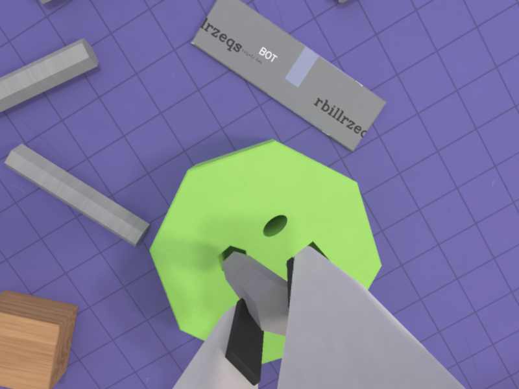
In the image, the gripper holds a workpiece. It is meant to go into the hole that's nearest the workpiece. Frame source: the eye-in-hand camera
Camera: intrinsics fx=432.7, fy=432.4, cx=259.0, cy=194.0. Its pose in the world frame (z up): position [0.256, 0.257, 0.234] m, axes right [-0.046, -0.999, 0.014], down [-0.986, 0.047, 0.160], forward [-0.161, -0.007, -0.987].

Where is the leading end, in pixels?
(237, 267)
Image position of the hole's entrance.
(233, 261)
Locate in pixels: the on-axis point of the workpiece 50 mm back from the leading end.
(260, 289)
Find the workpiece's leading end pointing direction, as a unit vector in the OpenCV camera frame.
[-0.20, 0.01, 0.98]
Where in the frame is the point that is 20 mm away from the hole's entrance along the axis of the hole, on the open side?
(231, 275)
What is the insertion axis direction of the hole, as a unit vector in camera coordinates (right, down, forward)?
[-0.01, -0.16, 0.99]
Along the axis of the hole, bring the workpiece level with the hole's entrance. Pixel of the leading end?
(238, 256)
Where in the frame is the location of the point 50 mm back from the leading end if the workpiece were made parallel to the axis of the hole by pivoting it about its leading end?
(232, 316)
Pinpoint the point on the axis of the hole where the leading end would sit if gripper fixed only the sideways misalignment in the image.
(231, 272)
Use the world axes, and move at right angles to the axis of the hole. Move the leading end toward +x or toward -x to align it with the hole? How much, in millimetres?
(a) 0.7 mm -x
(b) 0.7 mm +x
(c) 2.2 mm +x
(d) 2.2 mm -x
d
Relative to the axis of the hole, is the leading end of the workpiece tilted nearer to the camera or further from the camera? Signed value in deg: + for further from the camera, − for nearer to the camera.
11
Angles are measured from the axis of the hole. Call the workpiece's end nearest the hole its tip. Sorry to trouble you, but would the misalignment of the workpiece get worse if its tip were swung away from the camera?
Yes
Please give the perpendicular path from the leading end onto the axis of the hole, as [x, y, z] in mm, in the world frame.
[-2.2, 2.8, 0.0]
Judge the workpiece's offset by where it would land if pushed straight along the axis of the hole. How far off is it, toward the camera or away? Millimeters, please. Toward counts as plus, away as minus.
+2.6 mm
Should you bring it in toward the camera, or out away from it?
Out away from it
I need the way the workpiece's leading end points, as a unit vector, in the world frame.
[-0.16, 0.20, -0.97]
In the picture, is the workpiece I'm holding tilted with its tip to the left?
Yes
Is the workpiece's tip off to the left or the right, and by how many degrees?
The left, 10°
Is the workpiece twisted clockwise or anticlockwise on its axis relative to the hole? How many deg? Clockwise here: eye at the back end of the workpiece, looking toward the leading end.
Anticlockwise, 1°
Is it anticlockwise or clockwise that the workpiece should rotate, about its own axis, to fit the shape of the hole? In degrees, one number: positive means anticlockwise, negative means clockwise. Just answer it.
-1
